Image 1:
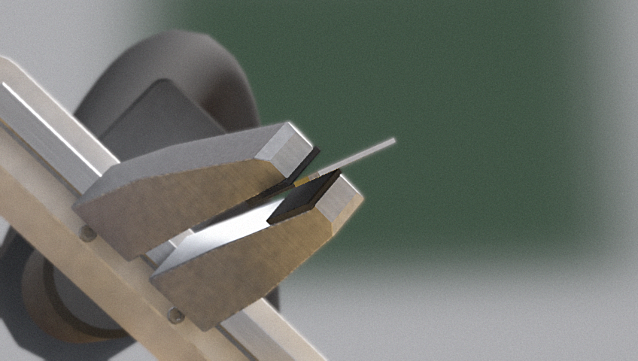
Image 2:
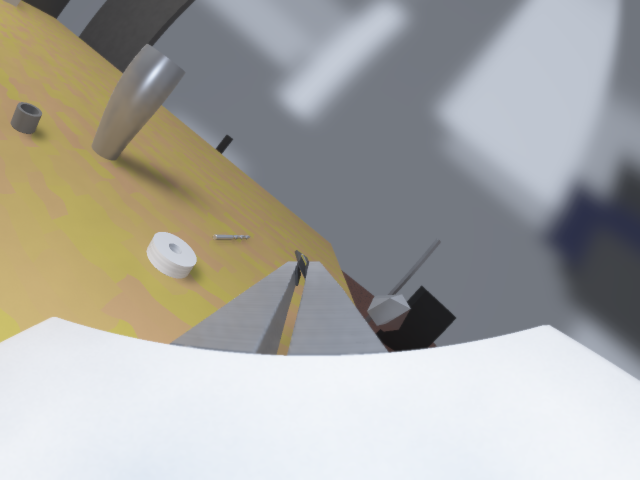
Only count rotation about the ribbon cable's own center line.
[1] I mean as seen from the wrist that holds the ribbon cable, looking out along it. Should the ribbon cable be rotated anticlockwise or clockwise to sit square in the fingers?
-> clockwise
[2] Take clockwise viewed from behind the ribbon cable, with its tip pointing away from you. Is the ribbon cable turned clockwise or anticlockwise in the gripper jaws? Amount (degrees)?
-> anticlockwise, 23°
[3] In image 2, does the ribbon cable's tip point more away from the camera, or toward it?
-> away
